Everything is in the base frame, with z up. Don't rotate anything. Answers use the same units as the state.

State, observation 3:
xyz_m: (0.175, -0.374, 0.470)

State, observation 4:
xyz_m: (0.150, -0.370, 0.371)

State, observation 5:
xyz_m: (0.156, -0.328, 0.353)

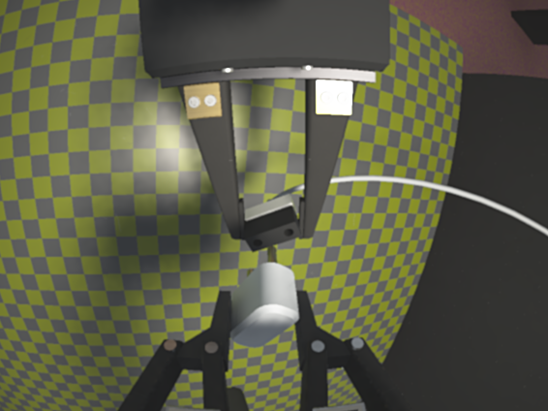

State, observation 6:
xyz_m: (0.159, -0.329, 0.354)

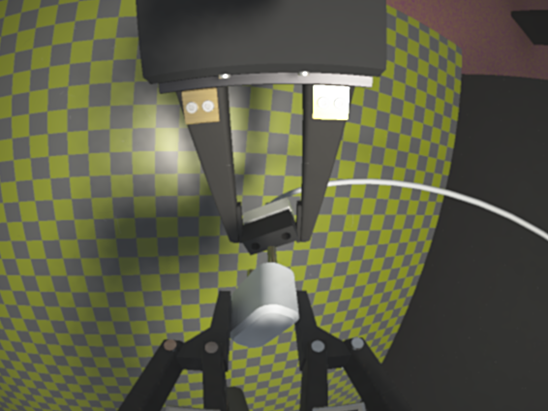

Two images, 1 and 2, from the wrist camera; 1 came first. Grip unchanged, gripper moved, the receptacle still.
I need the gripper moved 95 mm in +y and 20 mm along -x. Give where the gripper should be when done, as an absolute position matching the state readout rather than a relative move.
(0.139, -0.234, 0.354)

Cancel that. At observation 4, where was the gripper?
(0.150, -0.370, 0.371)

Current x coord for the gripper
0.159
